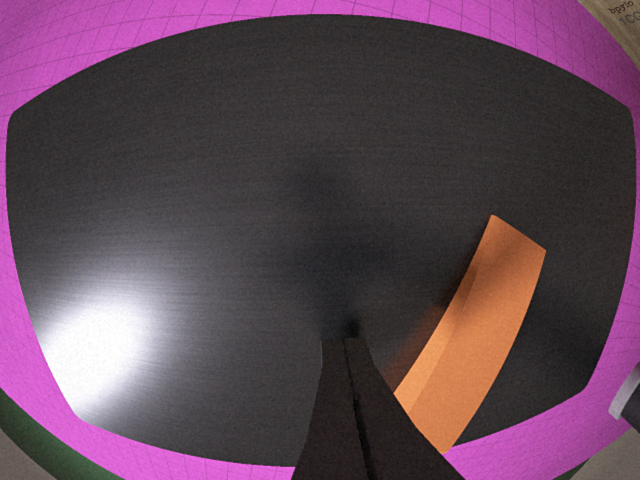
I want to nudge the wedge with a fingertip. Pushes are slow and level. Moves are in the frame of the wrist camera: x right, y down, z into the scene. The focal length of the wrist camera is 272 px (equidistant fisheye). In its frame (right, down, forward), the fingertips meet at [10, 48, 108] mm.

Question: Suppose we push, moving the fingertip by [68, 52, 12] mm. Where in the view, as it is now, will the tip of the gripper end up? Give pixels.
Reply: [455, 414]

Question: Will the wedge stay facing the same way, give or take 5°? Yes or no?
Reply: No
